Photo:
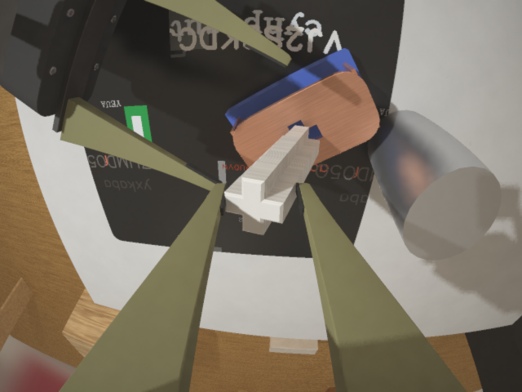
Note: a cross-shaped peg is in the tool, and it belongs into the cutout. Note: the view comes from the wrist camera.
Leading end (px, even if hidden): [301, 143]
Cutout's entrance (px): [302, 138]
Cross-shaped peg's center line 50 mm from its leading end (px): [281, 169]
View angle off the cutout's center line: 23°
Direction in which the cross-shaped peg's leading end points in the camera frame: [0.34, -0.44, 0.83]
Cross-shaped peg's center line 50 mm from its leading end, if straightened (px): [305, 181]
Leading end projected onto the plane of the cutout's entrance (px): [300, 141]
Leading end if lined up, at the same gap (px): [303, 141]
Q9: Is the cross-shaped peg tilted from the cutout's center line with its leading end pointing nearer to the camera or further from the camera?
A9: Further
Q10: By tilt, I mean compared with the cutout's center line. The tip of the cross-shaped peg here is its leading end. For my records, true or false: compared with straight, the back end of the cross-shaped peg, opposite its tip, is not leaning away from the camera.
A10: True
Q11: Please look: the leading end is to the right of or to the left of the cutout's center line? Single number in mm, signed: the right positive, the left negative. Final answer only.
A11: -2
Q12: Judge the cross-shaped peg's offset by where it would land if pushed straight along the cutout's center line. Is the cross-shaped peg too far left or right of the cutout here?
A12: left
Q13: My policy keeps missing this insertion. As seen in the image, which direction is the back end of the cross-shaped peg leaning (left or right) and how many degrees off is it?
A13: Left, 14 degrees
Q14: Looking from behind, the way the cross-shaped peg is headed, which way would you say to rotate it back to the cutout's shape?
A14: Counterclockwise.
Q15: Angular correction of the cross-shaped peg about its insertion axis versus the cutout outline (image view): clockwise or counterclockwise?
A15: counterclockwise
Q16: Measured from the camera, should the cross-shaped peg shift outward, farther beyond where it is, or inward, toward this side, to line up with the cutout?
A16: Inward
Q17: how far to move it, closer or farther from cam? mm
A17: closer, 2 mm
